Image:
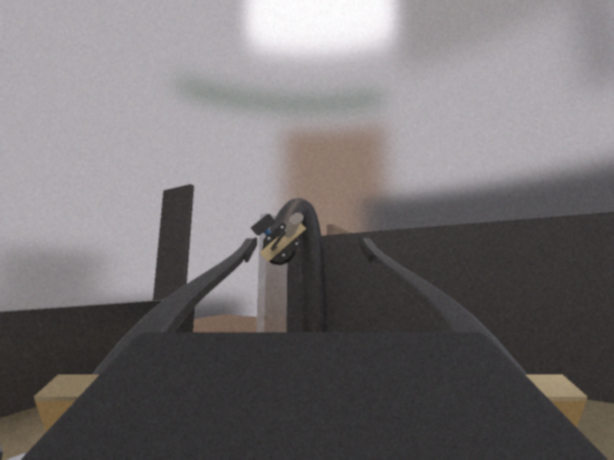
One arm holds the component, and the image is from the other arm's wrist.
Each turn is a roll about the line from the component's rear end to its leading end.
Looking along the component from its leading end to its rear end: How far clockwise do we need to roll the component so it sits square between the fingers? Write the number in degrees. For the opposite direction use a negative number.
-9
